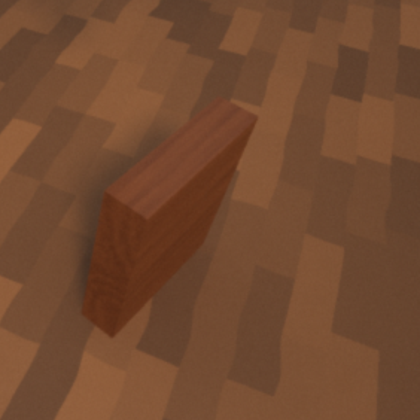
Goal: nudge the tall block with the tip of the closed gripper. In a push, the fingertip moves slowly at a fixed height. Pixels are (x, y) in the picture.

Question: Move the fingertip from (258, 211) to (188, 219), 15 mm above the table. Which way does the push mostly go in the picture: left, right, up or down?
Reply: left

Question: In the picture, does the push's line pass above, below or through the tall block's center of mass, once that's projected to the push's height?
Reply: Above it

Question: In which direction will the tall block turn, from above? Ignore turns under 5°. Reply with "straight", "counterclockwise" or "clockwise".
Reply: counterclockwise
